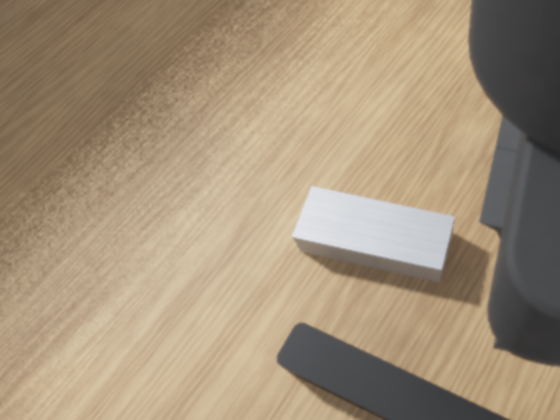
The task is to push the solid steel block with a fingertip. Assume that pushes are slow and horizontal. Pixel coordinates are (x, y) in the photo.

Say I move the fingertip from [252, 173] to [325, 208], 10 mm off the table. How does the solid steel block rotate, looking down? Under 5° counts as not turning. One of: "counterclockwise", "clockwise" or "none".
none

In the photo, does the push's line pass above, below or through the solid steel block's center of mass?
Through it

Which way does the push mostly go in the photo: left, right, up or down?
right
